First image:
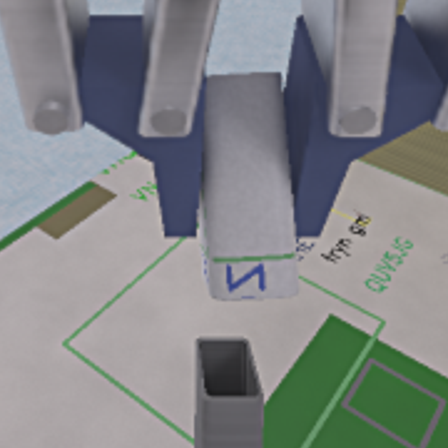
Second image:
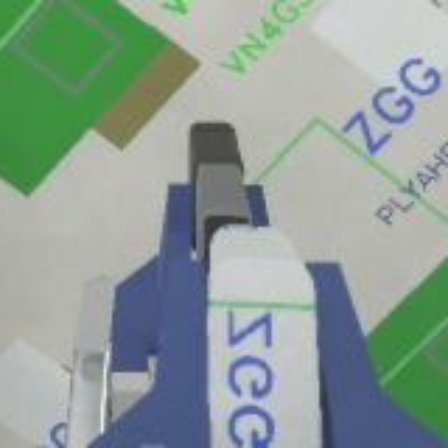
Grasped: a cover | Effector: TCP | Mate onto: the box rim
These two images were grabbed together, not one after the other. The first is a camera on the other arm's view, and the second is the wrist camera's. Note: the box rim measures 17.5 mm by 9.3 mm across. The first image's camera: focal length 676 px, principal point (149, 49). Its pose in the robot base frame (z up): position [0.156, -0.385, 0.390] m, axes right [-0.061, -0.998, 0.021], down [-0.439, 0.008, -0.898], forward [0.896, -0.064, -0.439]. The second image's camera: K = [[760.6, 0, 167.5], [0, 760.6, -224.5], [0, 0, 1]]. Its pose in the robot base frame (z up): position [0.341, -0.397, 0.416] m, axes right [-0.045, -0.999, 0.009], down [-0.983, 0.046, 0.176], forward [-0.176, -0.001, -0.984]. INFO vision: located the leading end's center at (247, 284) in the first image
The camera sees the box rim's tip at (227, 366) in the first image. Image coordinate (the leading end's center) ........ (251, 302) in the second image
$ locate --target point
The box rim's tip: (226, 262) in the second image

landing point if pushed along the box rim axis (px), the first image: (246, 366)
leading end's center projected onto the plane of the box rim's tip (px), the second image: (243, 262)
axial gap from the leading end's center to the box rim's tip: 14 mm
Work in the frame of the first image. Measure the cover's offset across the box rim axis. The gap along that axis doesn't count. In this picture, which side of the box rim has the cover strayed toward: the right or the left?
It has strayed toward the right.
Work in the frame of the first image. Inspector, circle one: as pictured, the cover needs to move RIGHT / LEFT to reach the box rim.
Left
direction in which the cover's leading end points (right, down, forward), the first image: [0.06, 0.99, -0.14]
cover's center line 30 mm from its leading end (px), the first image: (233, 96)
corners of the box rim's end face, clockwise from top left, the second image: (201, 209), (252, 210), (252, 316), (199, 315)
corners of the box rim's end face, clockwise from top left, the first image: (194, 337), (248, 337), (265, 401), (202, 401)
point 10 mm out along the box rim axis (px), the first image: (228, 308)
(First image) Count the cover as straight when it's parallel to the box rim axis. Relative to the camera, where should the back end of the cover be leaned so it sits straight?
Toward the camera
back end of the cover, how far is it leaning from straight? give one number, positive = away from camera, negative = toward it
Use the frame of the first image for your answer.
+15°
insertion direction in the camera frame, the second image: [0.01, 0.16, 0.99]
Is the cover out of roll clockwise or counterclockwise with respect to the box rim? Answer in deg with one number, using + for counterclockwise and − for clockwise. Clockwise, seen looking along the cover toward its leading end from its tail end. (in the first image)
0
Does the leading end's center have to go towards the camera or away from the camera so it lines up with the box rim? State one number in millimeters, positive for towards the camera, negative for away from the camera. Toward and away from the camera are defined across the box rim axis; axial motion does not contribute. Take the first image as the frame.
1
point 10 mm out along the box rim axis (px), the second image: (230, 290)
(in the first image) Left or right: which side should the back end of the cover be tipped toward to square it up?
Right
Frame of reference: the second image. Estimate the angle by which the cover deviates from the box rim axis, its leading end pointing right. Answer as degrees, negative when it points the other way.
0
